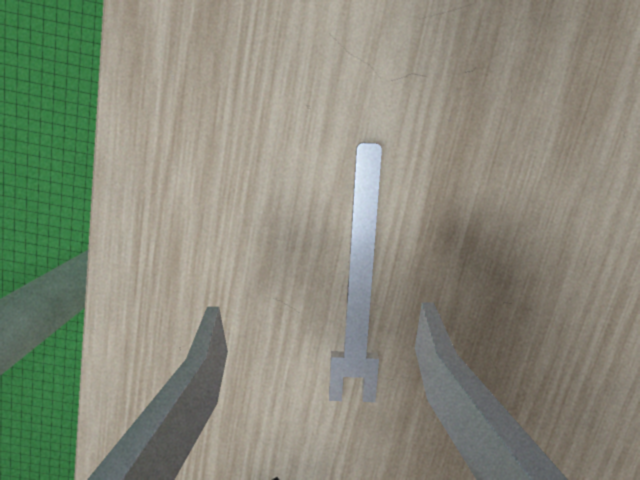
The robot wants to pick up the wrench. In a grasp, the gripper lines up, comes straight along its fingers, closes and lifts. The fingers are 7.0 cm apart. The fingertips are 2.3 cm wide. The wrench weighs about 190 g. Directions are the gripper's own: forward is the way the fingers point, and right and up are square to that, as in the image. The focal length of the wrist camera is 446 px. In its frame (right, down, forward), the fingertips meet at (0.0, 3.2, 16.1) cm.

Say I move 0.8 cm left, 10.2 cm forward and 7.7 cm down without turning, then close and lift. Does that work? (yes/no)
no

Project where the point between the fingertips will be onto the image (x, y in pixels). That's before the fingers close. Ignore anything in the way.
(308, 297)
